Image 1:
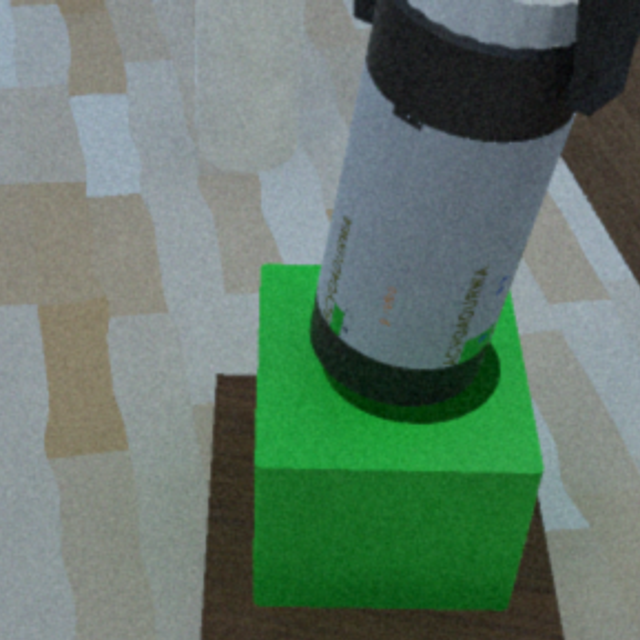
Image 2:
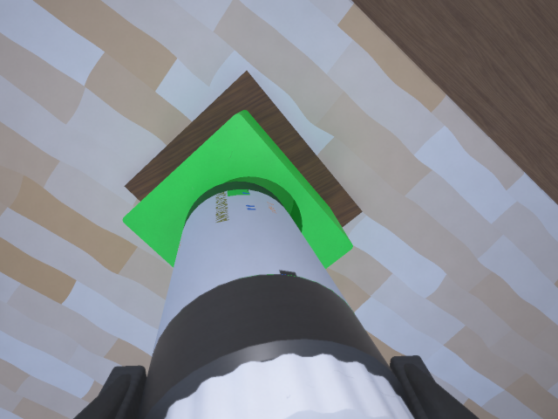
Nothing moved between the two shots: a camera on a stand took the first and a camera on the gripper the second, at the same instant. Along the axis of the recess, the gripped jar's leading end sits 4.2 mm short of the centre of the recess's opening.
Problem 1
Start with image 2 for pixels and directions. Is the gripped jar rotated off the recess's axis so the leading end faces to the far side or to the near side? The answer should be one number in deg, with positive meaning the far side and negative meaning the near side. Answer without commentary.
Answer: 2

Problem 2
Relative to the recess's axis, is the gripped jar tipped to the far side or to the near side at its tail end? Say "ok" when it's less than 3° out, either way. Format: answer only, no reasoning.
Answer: ok

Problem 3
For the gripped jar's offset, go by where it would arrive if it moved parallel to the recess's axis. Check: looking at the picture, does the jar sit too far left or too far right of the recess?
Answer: Too far left

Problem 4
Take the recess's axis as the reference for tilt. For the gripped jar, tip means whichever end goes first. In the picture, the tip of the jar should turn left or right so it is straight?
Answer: right

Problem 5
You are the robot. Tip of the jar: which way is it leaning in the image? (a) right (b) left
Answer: b
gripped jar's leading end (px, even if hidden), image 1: (394, 344)
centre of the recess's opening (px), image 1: (410, 361)
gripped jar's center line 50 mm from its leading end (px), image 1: (426, 236)
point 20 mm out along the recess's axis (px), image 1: (416, 317)
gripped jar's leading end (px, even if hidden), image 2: (238, 231)
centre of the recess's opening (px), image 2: (250, 227)
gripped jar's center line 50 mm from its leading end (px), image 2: (245, 270)
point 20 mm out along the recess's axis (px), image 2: (249, 240)
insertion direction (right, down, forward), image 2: [-0.05, -0.32, 0.95]
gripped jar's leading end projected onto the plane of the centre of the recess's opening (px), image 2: (238, 228)
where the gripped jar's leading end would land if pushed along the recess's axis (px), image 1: (393, 353)

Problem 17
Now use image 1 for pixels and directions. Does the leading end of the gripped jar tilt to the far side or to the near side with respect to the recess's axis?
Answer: far side

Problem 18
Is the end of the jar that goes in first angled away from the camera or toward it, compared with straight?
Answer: away
